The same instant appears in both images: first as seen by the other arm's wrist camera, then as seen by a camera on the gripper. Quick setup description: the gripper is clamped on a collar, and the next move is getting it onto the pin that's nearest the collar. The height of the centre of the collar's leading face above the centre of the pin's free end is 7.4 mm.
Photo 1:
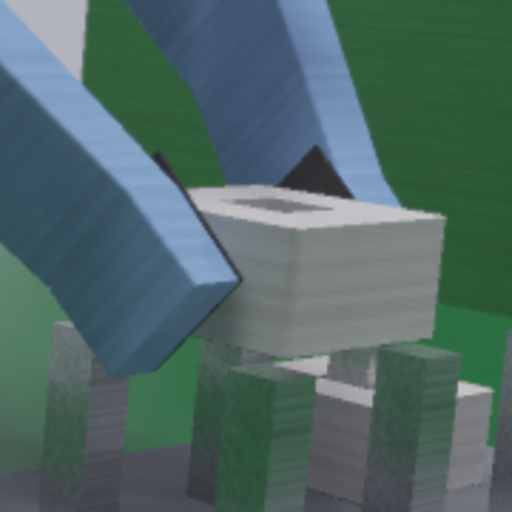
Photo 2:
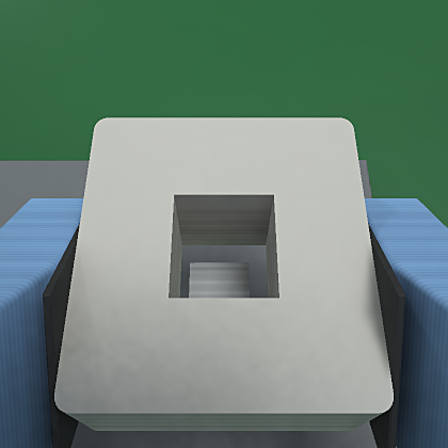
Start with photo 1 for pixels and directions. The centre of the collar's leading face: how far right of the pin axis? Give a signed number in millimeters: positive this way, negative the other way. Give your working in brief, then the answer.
Bottom at (266, 325), pin at (272, 372)
Gap along the axis ≈ 7.4 mm
Pushed straight on, it lands at (262, 370)
Its miss has a component of 9.9 px left
Scale that way ≈ 6.34 px/mm
Offset = 9.9 / 6.34 = 1.6 mm
So: -1.6
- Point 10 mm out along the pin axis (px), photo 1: (278, 310)
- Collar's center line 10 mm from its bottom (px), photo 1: (272, 264)
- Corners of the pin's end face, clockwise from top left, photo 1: (227, 368), (267, 363), (317, 375), (276, 381)
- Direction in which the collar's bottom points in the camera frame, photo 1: [-0.06, 0.98, 0.17]
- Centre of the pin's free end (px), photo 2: (219, 292)
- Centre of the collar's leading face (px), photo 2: (223, 288)
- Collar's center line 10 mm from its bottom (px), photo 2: (223, 267)
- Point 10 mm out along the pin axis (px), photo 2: (218, 274)
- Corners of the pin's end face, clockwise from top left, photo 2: (190, 262), (248, 262), (250, 325), (187, 325)
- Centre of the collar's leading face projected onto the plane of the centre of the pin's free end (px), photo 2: (224, 301)

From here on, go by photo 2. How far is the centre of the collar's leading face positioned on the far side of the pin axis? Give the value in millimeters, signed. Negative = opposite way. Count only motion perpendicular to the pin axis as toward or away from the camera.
-1.4

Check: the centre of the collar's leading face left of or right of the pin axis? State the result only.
Right

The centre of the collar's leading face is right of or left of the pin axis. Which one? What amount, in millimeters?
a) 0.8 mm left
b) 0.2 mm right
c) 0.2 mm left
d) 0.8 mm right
d
